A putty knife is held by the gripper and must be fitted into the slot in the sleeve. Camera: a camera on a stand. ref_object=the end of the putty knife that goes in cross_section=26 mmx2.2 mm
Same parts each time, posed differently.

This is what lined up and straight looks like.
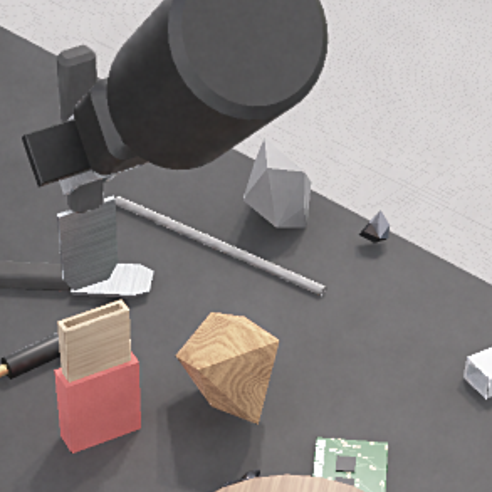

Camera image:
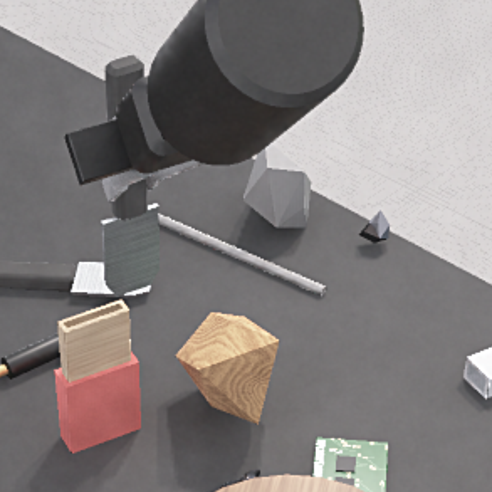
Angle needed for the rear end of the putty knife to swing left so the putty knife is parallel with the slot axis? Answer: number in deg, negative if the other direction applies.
0
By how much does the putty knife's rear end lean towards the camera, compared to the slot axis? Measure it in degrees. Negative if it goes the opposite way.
0
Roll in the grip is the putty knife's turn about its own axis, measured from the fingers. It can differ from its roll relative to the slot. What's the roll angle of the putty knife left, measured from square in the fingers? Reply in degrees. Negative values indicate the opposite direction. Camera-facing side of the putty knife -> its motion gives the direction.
-2
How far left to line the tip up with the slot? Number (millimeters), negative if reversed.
18.4
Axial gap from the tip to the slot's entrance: 9.0 mm

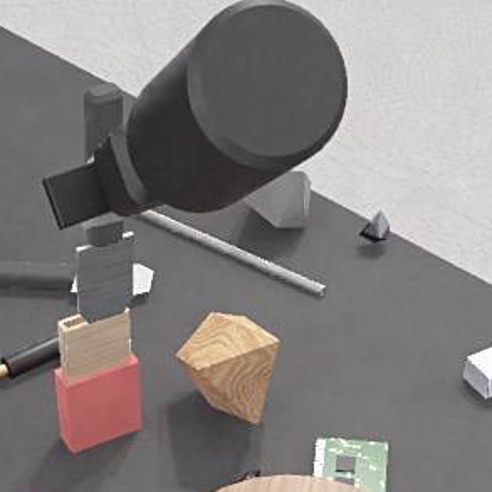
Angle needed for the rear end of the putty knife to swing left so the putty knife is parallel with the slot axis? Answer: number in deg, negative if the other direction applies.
2
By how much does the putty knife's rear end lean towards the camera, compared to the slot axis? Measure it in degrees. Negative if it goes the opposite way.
0
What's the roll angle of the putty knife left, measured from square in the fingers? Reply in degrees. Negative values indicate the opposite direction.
0
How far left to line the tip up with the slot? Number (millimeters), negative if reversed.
5.4
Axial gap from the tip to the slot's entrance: 7.0 mm

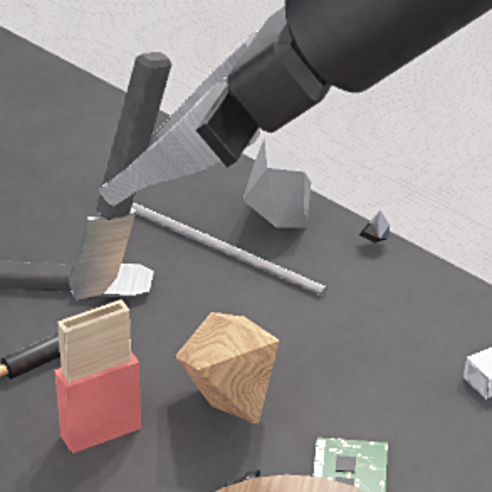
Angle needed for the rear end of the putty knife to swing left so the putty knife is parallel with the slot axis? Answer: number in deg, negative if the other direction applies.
17
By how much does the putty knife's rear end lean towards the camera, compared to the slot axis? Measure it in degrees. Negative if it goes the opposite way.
-7
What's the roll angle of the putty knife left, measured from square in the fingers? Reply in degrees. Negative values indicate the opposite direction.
30
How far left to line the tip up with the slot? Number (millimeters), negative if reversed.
-1.1
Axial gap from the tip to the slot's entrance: 8.8 mm

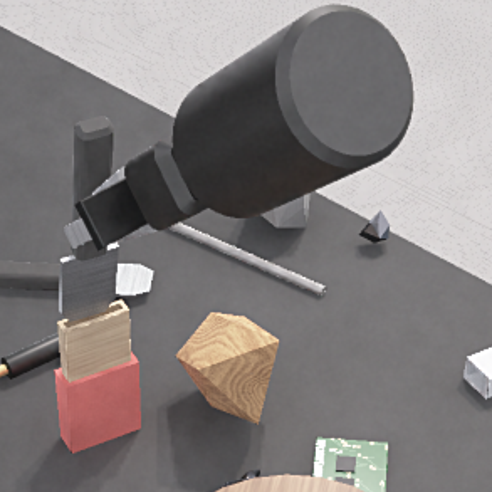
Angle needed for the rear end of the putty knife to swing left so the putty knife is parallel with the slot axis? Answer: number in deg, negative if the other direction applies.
4
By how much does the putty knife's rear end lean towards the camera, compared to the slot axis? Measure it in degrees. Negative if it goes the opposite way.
10
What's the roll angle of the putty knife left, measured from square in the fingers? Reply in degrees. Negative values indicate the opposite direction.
17
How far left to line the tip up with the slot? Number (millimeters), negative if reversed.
-2.8
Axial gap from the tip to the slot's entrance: 0.7 mm

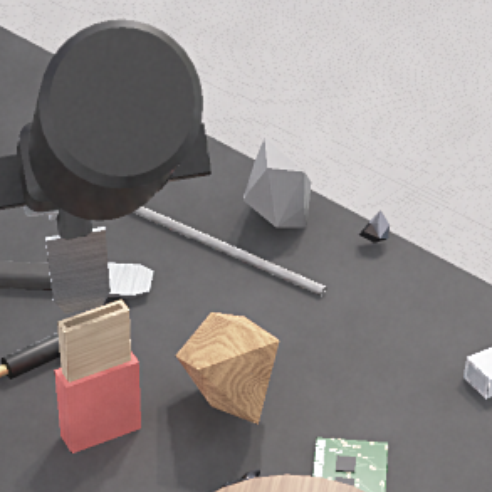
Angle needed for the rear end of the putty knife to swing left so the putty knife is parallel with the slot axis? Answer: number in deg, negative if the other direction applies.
-1
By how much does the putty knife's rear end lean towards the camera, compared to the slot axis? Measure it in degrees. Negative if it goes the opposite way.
-1
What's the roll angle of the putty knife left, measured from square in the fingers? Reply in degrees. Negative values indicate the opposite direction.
0
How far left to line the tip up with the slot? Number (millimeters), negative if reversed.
-4.3
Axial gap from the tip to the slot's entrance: 2.2 mm

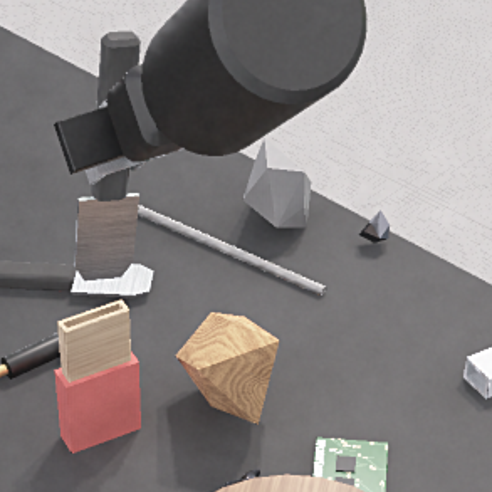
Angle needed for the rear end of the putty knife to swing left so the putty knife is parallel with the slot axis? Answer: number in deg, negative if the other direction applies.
6
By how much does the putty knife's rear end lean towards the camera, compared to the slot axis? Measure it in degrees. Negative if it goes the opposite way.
-3
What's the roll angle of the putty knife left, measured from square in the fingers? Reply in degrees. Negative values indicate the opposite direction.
12
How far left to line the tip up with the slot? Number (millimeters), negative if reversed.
5.1
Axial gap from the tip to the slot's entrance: 19.6 mm

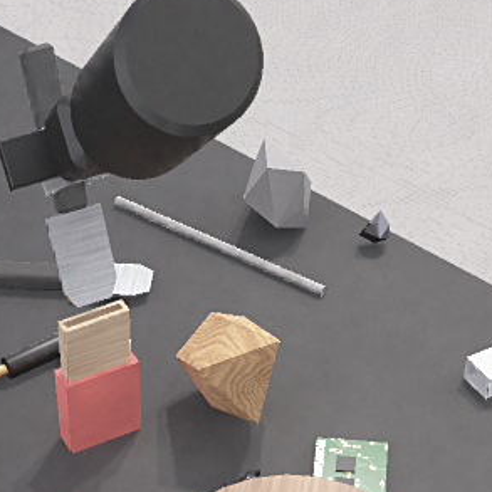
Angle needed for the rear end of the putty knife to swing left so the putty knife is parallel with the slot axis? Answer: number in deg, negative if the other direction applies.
-9
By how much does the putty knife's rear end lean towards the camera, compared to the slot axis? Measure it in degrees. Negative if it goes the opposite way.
-31
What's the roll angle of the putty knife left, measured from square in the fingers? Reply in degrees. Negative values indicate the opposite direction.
-4
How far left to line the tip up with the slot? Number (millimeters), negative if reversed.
0.8
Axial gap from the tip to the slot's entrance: 5.0 mm
